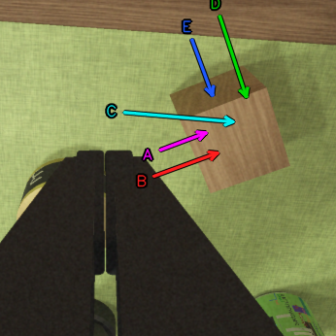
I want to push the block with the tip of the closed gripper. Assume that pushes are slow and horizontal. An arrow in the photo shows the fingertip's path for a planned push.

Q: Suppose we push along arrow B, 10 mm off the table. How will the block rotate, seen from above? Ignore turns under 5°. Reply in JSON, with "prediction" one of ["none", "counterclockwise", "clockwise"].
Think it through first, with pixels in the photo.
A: The push goes from [153, 176] to [217, 153].
In the photo, it goes mostly right.
The center of mass is at [226, 128]. Projected to the push's height, it's at [221, 120].
The push's line passes below the center of mass.
Pushing right, below the center of mass, turns it counterclockwise.
Answer: {"prediction": "counterclockwise"}
